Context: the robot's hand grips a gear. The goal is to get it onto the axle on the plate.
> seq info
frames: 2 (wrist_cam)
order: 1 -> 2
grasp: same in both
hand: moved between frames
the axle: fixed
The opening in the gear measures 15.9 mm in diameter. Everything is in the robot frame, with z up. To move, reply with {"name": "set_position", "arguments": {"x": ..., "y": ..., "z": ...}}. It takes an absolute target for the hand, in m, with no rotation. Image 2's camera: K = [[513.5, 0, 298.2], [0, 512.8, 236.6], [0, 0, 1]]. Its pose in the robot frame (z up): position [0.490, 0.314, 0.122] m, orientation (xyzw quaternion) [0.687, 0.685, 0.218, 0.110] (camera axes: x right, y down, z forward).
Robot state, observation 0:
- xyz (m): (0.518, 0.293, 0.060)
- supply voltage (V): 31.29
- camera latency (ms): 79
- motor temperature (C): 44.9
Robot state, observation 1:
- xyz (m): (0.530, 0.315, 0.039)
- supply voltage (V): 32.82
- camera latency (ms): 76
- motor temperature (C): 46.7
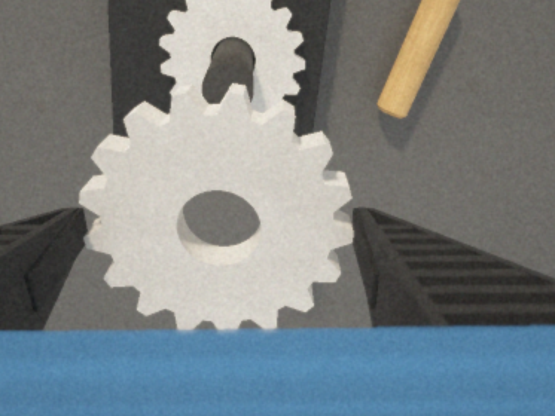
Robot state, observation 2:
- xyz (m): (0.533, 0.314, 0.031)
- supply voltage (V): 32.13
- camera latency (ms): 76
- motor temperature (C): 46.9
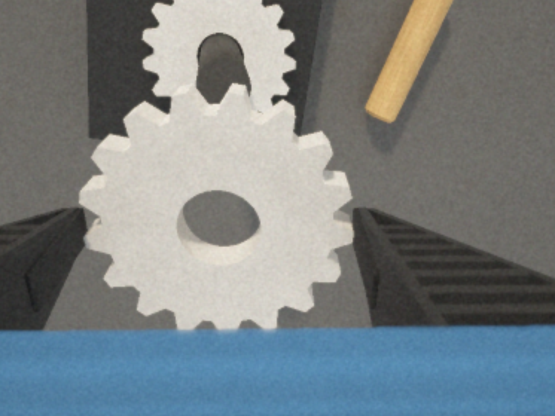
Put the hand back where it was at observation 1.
{"name": "set_position", "arguments": {"x": 0.530, "y": 0.315, "z": 0.039}}
